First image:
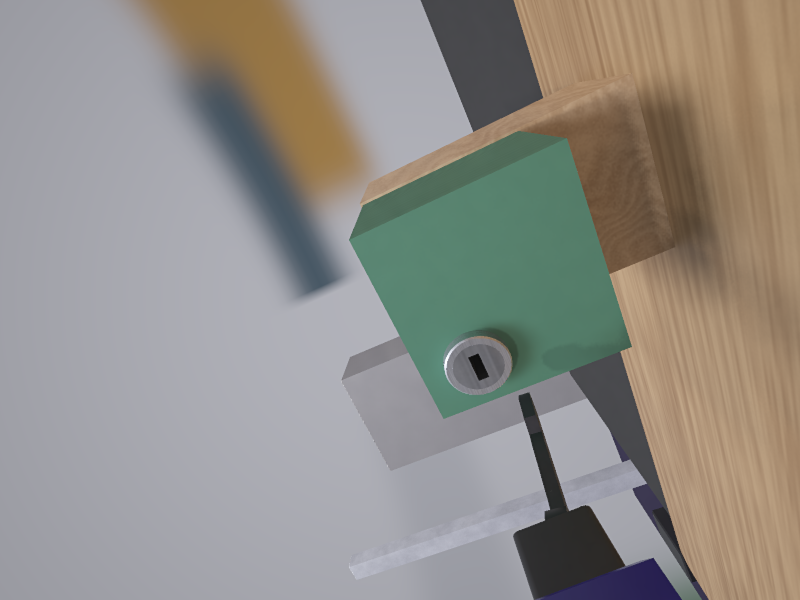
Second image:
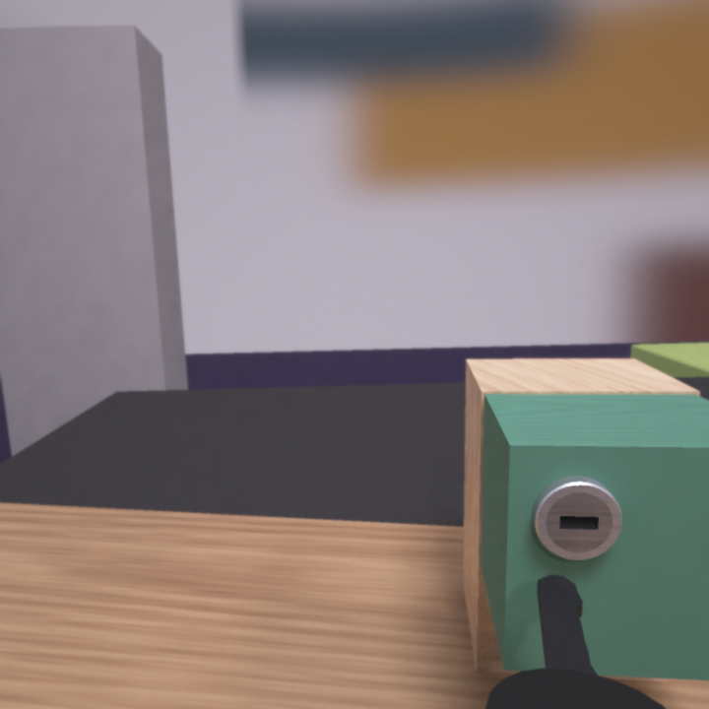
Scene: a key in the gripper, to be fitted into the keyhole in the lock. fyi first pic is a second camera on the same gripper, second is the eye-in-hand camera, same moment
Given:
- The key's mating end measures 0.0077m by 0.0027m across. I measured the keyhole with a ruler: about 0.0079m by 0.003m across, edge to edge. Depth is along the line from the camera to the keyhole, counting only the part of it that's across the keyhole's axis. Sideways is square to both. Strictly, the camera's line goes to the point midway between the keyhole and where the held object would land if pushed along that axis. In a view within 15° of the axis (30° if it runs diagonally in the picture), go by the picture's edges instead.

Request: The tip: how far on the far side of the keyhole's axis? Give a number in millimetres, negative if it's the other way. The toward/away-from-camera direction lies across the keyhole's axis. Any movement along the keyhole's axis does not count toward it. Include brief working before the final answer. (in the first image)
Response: The first image: tip at x=525, y=396, keyhole at x=478, y=367
The second image: tip at x=556, y=581, keyhole at x=578, y=522
Let g be the gap along the axis, d the offset away from the first image's camera, and s the offset to the right in the first image
s ≈ 8.3 mm
In the first image it looks 9.9 mm out along the axis: 0.54 g + 0.84 d - 0.05 s = 9.9
In the second image it looks 7.8 mm out along the axis: 0.5 g - 0.49 d + 0.72 s = 7.8
Solving: g = 9.6 mm, d = 6.1 mm
Final answer: 6.1
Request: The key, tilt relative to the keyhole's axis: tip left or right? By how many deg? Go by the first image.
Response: right, 5°
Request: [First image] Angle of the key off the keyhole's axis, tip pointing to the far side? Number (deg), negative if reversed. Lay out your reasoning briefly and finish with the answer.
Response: If it were straight, the key would be seen about 38° from end-on
It's seen about 47° from end-on
Its rear end leans 47 - 38 = 9° to the far side, so its tip points to the near side
Final answer: -9
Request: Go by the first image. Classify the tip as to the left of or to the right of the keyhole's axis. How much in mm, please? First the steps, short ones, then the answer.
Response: Tip at x=525, y=396, keyhole at x=478, y=367
Gap along the axis ≈ 9.7 mm
Pushed straight in, it lands at x=515, y=375
Its miss has a component of 31.7 px right
Scale that way ≈ 3.83 px/mm
Offset = 31.7 / 3.83 = 8.3 mm
Final answer: right, 8.3 mm
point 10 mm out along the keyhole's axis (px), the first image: x=485, y=388
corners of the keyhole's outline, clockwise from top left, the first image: x=467, y=357, x=478, y=353, x=489, y=376, x=478, y=380
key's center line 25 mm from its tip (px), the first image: x=553, y=488
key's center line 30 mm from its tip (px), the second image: x=574, y=676
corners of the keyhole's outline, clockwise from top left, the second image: x=559, y=515, x=598, y=516, x=597, y=529, x=559, y=528
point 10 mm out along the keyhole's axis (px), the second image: x=593, y=546
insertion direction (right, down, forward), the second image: [0.10, -0.19, 0.98]
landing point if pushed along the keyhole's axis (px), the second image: x=545, y=556
